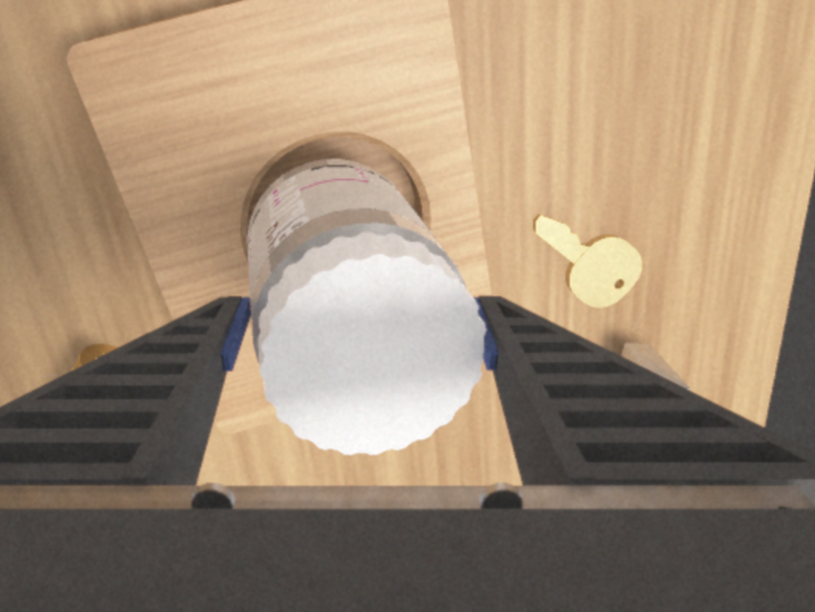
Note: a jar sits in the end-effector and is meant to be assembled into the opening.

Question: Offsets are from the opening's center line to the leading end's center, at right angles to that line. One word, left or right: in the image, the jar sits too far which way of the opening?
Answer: left
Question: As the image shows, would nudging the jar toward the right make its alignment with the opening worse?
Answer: No
